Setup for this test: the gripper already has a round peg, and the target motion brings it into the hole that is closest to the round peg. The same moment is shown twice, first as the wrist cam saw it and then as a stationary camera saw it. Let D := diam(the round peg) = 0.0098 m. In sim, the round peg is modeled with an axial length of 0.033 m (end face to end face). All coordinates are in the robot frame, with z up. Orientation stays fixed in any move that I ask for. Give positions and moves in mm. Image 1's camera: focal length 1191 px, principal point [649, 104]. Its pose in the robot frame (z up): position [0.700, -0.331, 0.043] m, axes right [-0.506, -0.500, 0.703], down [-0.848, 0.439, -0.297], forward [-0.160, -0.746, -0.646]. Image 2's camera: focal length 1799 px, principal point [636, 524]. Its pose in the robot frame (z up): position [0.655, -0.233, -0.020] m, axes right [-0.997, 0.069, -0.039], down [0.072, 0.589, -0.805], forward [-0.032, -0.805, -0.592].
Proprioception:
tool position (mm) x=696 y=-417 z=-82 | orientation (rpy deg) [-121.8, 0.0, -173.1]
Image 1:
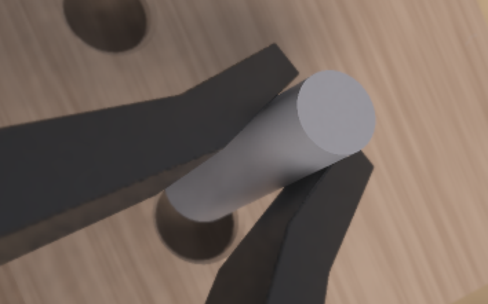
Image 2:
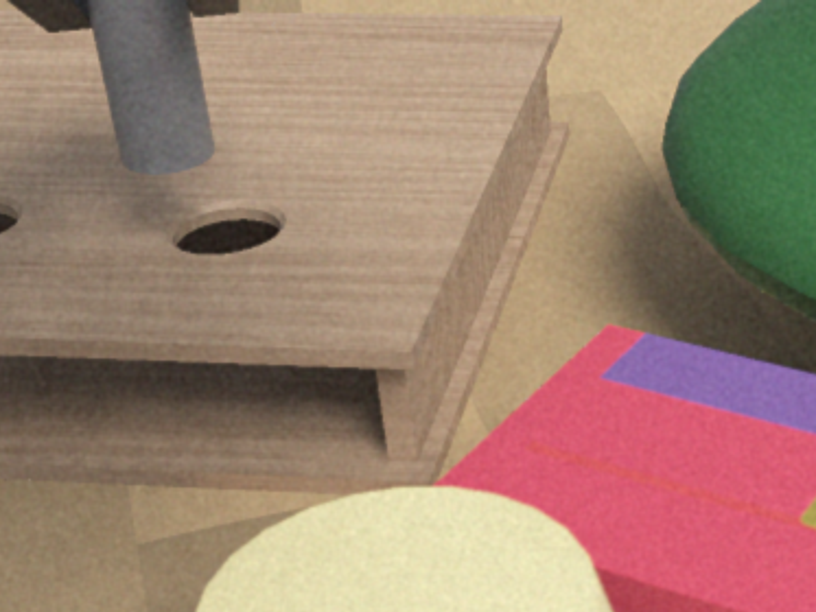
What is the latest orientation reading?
[-121.8, 0.0, -173.1]
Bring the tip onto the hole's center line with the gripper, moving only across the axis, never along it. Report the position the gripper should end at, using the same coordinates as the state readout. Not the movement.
x=692 y=-420 z=-82
